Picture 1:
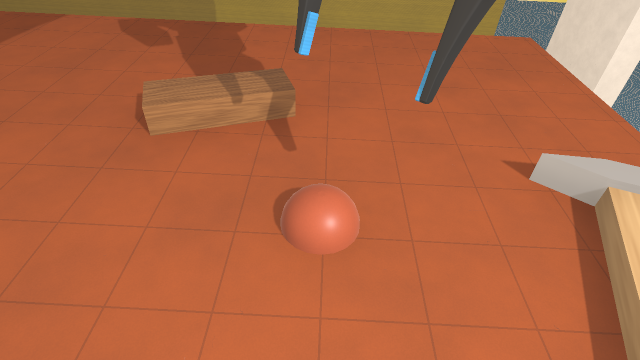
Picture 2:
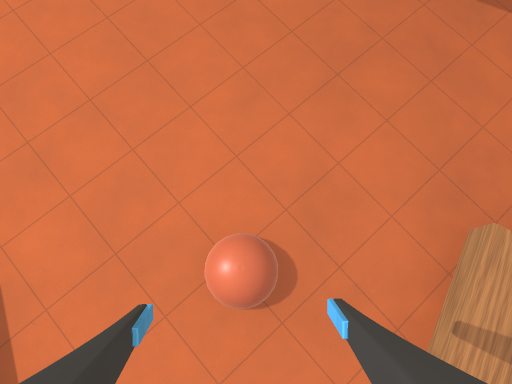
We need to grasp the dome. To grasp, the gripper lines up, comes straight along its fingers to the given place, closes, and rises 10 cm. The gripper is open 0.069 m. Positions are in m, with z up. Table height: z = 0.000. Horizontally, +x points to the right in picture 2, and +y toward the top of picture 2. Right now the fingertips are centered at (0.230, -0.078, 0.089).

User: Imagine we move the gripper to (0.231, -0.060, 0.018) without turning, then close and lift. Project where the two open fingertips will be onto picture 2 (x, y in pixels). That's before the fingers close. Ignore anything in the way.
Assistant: (186, 274) and (300, 271)

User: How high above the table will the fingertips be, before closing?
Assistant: 0.018 m

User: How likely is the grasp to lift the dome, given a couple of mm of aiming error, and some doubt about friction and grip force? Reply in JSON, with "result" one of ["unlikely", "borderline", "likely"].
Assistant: {"result": "unlikely"}
